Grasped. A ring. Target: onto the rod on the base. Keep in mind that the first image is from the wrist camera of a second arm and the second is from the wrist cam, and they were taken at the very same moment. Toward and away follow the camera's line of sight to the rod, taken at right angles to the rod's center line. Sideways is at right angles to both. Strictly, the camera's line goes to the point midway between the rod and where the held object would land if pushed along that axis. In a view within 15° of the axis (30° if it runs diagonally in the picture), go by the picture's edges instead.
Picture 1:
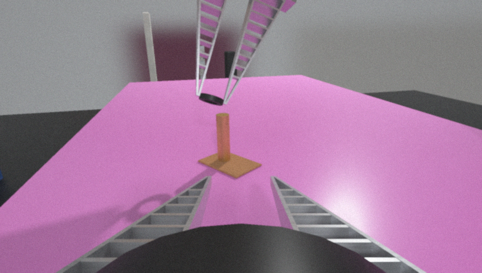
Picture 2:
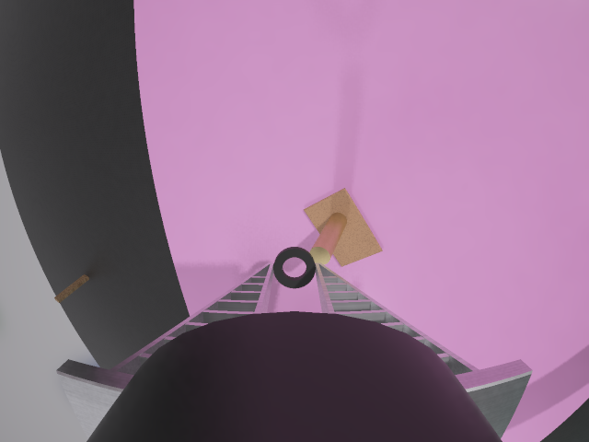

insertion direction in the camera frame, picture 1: [0.01, 0.94, 0.33]
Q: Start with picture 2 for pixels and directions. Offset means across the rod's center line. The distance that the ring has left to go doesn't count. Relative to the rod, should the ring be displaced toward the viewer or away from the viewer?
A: Toward the viewer
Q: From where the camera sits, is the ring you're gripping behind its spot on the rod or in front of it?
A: Behind
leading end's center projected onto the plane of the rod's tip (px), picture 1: (211, 115)
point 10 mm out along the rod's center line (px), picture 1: (222, 104)
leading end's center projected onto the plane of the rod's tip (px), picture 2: (302, 254)
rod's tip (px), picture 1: (222, 114)
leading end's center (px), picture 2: (294, 266)
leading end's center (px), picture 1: (210, 102)
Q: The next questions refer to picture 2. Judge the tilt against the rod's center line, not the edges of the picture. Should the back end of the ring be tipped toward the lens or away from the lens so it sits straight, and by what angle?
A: Away from the lens, 26°
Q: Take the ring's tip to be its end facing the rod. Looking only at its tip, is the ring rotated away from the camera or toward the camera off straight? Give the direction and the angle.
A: Away from the camera, 26°
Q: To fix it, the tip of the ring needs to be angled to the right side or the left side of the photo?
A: It needs to be angled to the right side.
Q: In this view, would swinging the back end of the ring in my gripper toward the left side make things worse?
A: No
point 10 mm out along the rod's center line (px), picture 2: (314, 265)
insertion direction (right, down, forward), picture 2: [0.35, -0.44, 0.82]
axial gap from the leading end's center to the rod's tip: 13 mm
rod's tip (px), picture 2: (319, 256)
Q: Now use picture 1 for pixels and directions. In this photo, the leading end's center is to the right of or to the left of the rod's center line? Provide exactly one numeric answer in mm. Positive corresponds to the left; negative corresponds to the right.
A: 10
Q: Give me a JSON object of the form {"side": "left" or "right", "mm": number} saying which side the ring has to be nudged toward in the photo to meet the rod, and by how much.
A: {"side": "right", "mm": 10}
